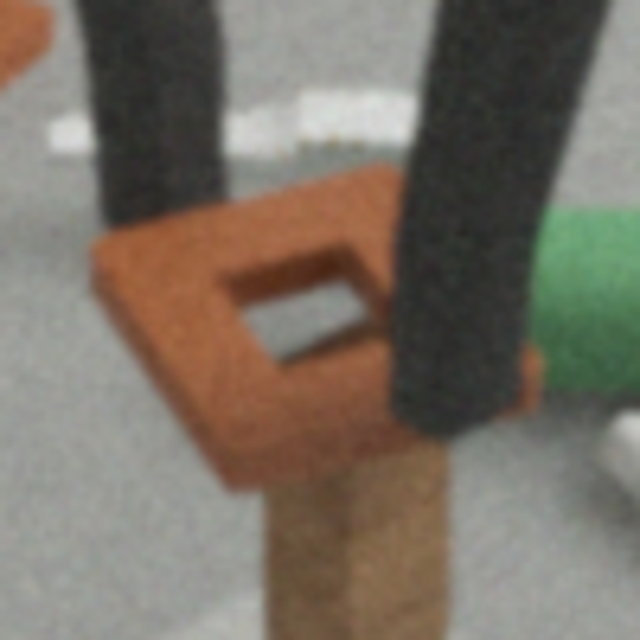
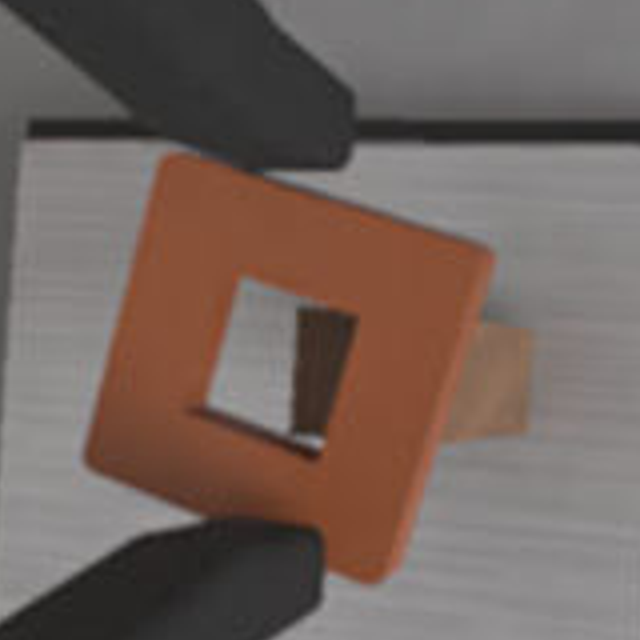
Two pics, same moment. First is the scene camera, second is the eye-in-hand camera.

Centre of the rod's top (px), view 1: (358, 361)
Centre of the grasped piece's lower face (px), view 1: (310, 348)
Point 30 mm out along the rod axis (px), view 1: (360, 78)
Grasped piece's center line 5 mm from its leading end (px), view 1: (314, 305)
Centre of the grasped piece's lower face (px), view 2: (290, 360)
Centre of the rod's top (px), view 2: (351, 375)
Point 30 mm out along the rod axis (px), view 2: (218, 372)
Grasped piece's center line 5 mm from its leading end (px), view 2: (269, 365)
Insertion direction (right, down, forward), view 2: [0.42, 0.03, 0.91]
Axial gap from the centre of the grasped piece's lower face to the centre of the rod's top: 3 mm
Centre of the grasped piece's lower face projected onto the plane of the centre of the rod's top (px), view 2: (303, 360)
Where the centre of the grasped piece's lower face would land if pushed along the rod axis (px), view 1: (310, 377)
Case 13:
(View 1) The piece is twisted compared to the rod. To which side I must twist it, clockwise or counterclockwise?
Counterclockwise
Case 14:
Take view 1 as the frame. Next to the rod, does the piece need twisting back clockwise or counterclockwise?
counterclockwise
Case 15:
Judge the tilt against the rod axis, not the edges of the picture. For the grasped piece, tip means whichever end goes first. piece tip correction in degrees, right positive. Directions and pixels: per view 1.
4.1
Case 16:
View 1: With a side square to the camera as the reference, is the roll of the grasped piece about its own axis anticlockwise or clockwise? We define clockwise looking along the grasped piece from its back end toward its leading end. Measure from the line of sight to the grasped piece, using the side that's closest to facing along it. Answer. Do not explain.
Anticlockwise
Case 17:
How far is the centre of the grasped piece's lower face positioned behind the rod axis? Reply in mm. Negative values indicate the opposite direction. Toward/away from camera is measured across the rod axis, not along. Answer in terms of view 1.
-2
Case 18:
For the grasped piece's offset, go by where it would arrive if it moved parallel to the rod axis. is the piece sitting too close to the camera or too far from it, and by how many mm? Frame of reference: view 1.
too close to the camera, 2 mm
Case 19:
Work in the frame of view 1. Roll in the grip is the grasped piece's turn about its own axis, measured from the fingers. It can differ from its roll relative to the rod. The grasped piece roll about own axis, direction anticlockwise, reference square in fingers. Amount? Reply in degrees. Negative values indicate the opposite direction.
-15.2
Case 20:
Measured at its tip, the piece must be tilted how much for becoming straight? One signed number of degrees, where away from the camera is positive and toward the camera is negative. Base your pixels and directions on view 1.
-5.2°
